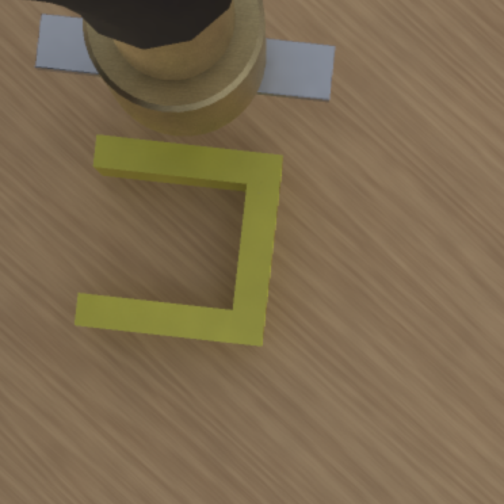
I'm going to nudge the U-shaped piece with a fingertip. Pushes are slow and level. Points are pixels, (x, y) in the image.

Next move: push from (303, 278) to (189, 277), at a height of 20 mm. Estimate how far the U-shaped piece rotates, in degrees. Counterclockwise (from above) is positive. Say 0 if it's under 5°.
-21
